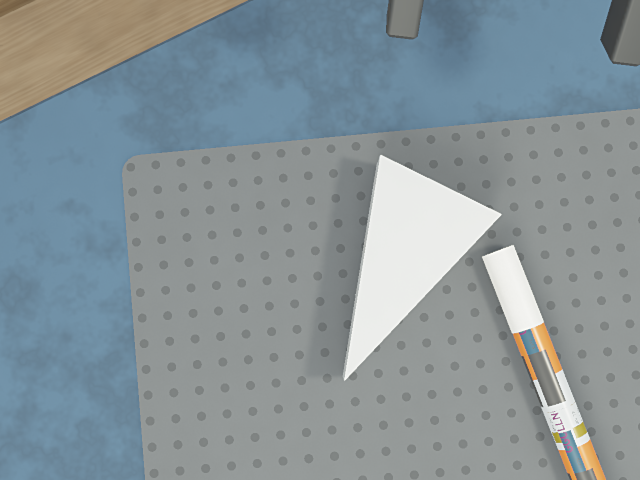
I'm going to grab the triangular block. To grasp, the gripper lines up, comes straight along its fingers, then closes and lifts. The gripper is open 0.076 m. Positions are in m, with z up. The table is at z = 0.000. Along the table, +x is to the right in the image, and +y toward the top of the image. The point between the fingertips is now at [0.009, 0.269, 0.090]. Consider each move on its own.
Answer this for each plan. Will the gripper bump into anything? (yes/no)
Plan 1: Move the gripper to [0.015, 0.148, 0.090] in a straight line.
no
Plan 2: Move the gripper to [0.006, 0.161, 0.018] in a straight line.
yes
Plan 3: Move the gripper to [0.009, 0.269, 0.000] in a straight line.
yes
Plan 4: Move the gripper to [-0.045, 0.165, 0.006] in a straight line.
yes
